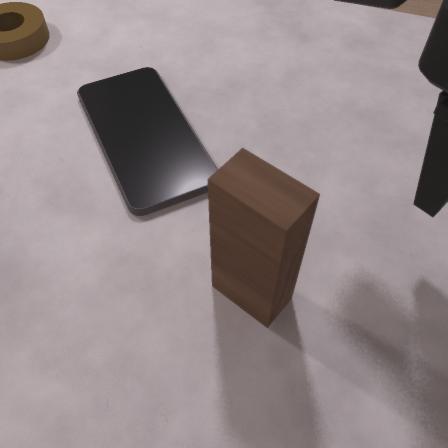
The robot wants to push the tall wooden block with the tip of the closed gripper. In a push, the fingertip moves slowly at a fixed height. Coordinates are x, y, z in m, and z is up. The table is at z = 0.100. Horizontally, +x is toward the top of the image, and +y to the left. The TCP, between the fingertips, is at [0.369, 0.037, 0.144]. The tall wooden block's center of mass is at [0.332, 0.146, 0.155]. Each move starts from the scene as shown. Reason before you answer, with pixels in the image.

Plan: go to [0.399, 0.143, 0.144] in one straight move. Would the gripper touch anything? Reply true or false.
Path of the gripper's tip: [427, 207] to [256, 170]
Height above the table: 0.044 m to 0.044 m
Nothing is in the way.
Answer: false

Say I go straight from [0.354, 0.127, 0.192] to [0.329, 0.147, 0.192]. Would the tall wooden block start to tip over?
Center of mass: [256, 248]
Path: [295, 175] to [258, 213]
The push is 0.092 m up, and the edge of the base is 0.013 m past the center of mass.
Tipping takes table friction over about 0.1, and most tables have more.
Answer: Yes.

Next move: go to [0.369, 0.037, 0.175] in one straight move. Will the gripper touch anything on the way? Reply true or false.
Path of the gripper's tip: [427, 207] to [446, 175]
Height above the table: 0.044 m to 0.075 m
Nothing is in the way.
Answer: false
